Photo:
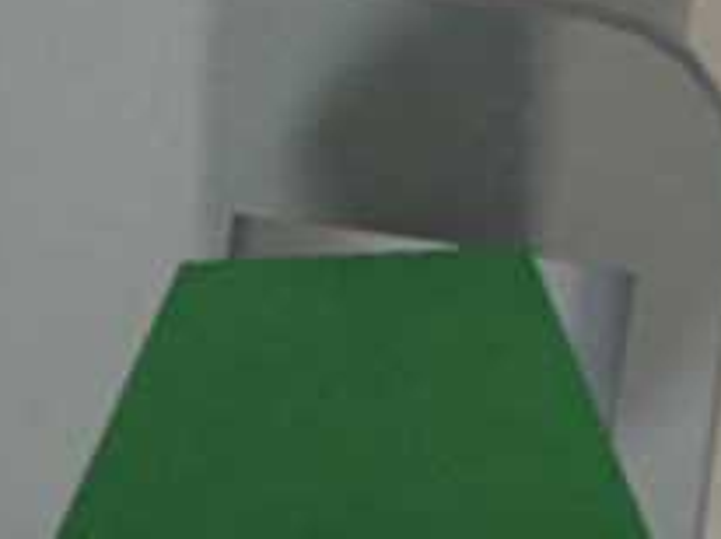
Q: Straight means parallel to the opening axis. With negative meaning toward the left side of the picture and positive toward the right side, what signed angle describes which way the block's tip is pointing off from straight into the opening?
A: -5°
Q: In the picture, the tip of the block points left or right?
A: left
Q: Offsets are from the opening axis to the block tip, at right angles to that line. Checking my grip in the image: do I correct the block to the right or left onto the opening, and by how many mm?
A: Right, 3.2 mm
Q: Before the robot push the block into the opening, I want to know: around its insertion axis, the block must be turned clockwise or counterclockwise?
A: Clockwise
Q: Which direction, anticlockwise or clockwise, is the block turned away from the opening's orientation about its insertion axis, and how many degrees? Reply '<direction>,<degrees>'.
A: anticlockwise,8
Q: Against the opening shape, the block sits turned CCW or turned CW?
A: CCW
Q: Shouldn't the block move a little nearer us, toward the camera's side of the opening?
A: No
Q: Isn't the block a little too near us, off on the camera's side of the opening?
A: Yes
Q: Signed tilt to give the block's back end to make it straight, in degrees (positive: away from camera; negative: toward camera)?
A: +8°
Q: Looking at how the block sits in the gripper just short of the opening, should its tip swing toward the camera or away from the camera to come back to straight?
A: Its tip should swing 8° toward the camera.
